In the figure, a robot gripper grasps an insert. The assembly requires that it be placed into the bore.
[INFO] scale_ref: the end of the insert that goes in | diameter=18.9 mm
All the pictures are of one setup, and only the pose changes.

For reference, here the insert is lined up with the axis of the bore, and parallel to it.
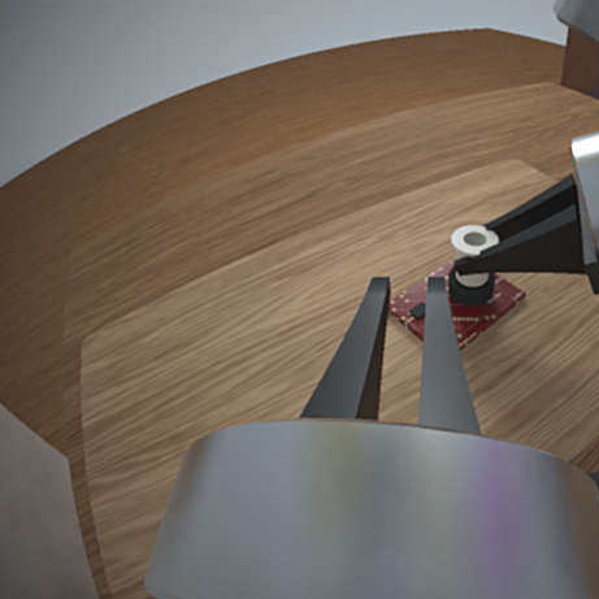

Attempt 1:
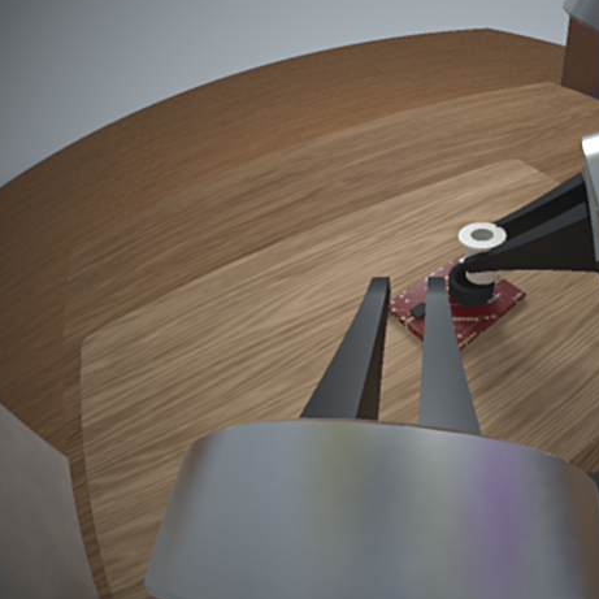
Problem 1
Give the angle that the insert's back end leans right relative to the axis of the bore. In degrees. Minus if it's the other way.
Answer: -5
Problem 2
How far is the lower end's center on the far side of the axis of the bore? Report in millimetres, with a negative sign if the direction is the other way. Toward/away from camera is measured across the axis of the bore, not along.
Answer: -0.4
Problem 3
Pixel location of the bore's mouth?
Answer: (471, 276)
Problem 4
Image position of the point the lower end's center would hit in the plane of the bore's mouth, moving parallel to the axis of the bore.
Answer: (482, 277)

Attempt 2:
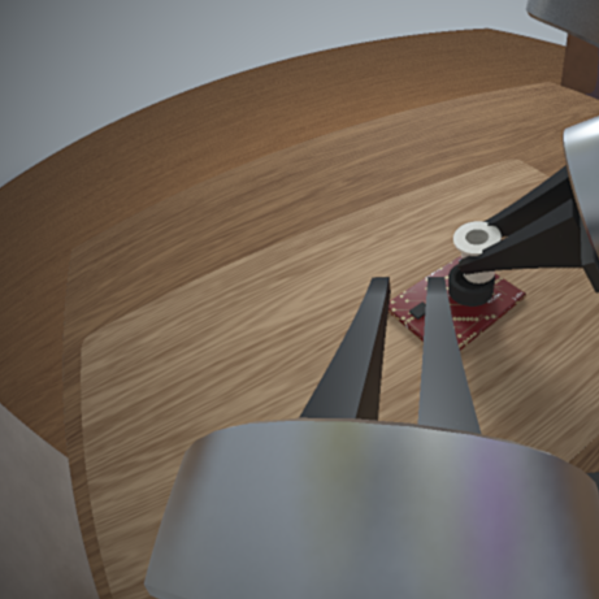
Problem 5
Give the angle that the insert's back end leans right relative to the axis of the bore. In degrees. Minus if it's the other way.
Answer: -6
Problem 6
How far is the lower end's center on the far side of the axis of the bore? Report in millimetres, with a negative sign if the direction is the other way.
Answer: 1.9
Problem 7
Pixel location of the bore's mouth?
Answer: (471, 276)
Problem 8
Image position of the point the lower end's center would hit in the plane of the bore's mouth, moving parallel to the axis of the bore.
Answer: (478, 274)

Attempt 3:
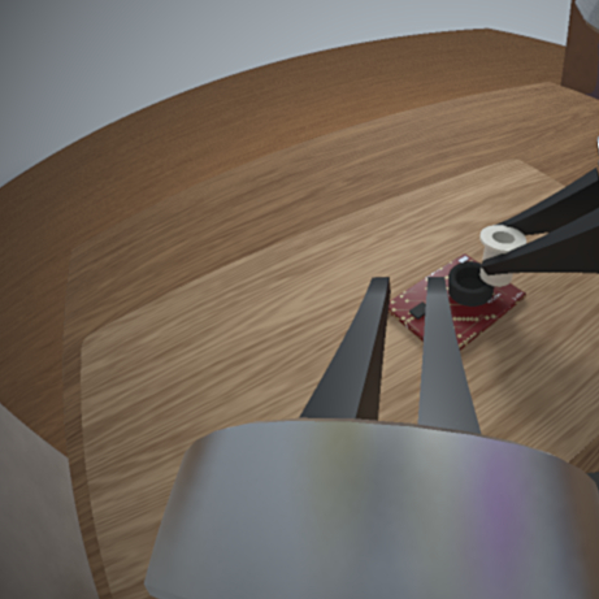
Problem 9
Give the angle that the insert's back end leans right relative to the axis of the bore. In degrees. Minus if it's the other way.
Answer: 3
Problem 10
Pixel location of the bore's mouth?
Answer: (471, 276)
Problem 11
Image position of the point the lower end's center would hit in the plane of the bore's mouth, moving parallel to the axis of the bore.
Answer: (496, 277)

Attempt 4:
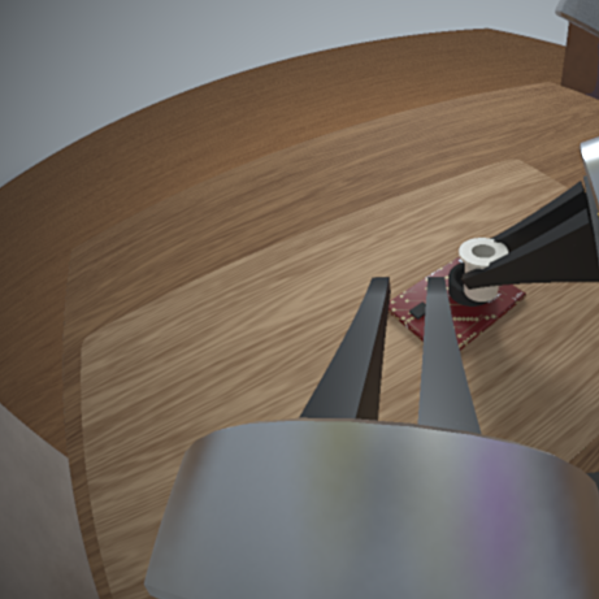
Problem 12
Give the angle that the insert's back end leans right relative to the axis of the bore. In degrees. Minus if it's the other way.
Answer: -2
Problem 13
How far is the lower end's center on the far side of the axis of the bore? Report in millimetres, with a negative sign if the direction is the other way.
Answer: -11.8
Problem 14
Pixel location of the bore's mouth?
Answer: (471, 276)
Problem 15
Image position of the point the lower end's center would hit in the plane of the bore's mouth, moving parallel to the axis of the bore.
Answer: (481, 291)

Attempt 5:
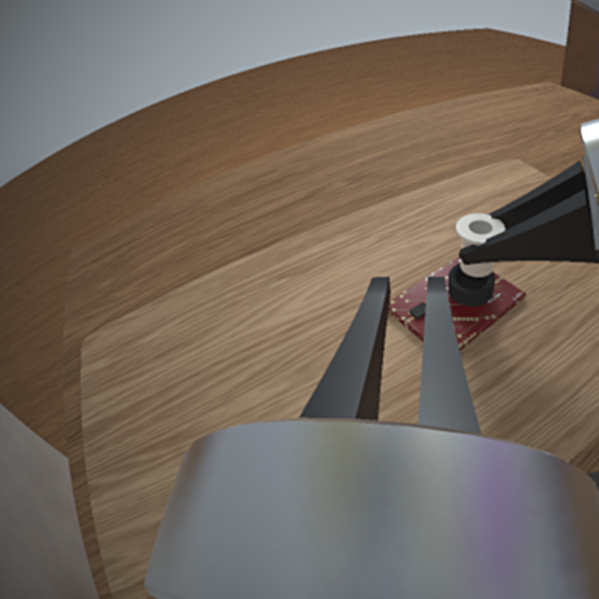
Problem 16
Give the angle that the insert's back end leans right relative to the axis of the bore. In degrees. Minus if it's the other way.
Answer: 0
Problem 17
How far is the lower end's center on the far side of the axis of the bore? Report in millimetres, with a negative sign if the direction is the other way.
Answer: -1.2
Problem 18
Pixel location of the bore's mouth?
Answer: (471, 276)
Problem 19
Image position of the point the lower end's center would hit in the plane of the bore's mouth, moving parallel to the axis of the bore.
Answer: (476, 278)

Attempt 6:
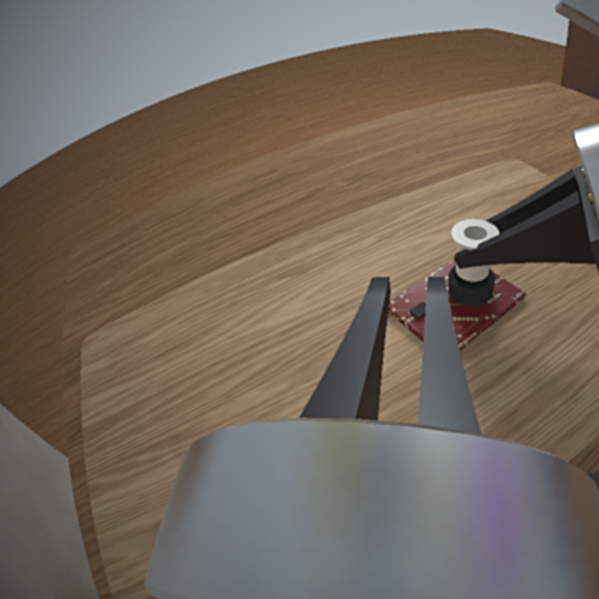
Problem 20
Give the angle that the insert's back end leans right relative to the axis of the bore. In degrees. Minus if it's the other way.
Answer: 0
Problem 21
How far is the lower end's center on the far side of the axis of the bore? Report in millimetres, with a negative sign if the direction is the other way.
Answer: 0.0
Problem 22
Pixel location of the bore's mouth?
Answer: (471, 276)
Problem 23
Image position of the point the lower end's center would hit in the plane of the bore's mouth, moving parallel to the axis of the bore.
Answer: (472, 276)

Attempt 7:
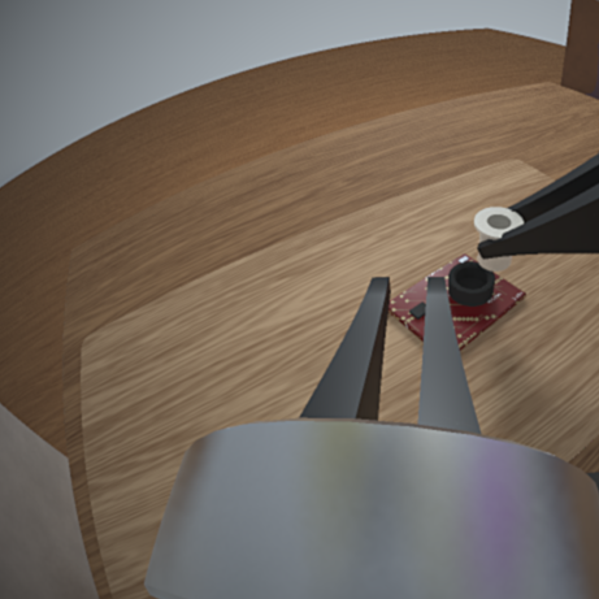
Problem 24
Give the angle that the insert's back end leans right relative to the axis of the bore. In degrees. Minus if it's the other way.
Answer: 0
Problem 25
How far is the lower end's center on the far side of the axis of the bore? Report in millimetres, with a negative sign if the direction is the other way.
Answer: -0.8
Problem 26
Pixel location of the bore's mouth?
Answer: (471, 276)
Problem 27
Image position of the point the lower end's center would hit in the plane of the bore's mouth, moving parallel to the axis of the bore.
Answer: (491, 279)
